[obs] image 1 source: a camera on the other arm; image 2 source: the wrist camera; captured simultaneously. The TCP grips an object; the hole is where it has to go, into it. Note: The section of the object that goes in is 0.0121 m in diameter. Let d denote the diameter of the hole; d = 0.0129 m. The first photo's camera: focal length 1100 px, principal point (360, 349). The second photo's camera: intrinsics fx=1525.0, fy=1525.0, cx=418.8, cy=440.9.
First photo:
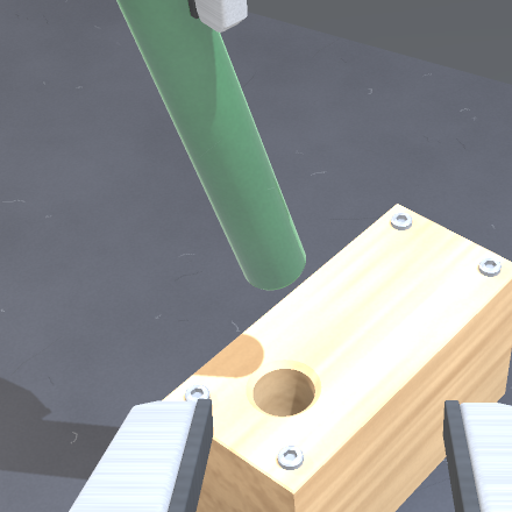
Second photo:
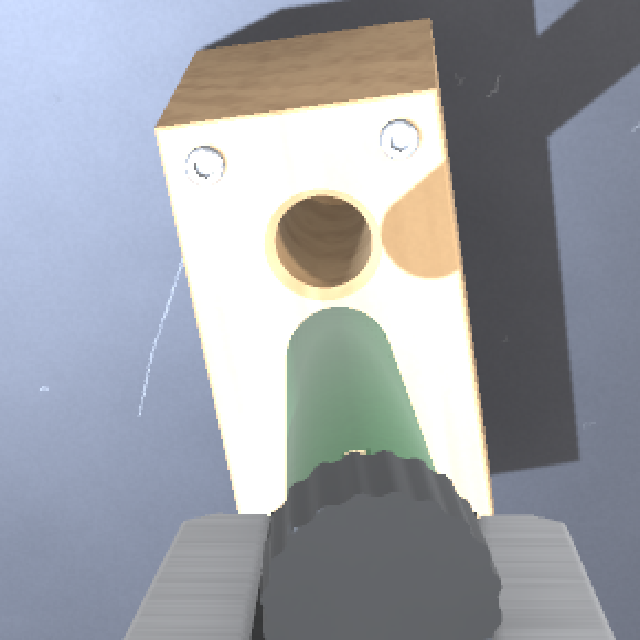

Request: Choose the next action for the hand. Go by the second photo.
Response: Swing the object's back end 3° left and 13° away from the camera, pivoting on its tip. Move the object 3 mm left and 3 mm towards the camera. Then guide it straight in.
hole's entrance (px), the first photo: (283, 388)
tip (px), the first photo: (276, 267)
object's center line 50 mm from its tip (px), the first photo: (186, 56)
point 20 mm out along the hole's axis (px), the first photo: (278, 320)
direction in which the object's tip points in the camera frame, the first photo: [0.21, 0.58, 0.78]
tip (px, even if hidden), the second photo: (338, 357)
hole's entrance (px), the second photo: (323, 245)
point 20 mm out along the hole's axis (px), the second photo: (315, 301)
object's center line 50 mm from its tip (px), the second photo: (358, 470)
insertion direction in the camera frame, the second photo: [-0.01, -0.45, 0.89]
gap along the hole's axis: 30 mm
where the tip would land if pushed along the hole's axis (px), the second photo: (347, 267)
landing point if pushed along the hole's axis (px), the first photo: (284, 372)
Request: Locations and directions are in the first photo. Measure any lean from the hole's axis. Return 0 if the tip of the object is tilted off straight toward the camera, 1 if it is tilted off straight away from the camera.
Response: 1
